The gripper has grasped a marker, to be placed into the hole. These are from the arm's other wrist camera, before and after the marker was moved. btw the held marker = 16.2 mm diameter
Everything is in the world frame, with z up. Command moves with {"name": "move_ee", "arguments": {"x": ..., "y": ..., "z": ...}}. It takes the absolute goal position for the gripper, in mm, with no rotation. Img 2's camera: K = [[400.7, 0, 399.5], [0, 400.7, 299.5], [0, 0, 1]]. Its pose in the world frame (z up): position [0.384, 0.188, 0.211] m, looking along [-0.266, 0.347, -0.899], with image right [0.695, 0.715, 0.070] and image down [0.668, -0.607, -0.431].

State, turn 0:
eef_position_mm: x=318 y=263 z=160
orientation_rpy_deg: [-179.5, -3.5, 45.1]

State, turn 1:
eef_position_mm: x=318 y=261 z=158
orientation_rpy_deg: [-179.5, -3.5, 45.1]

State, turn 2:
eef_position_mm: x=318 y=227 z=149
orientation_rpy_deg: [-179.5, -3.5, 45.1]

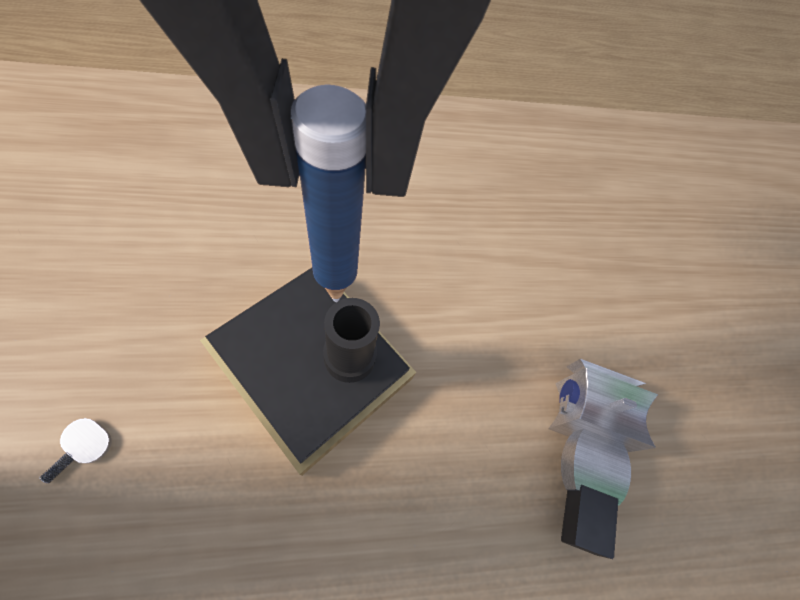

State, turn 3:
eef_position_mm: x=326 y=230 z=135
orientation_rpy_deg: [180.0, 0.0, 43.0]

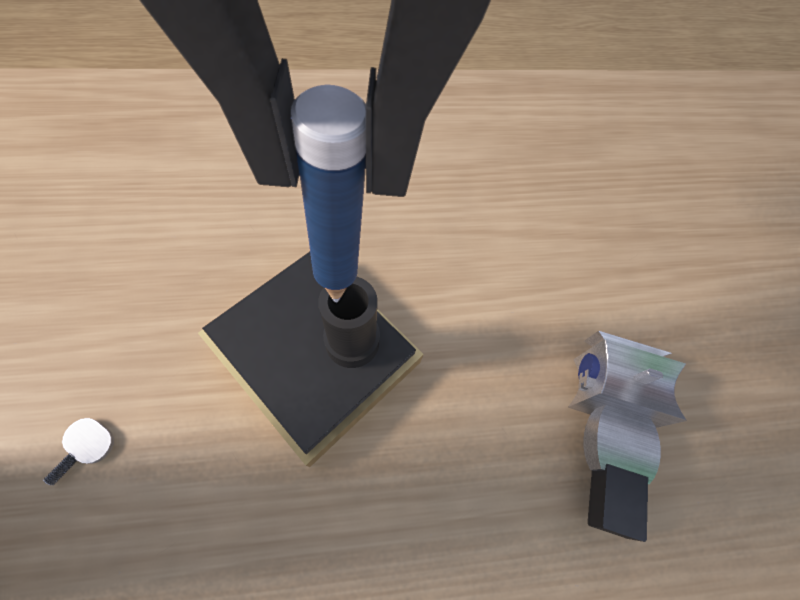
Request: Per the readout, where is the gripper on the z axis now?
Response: 135

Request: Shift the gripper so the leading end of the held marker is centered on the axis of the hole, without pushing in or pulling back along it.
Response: {"name": "move_ee", "arguments": {"x": 329, "y": 234, "z": 135}}
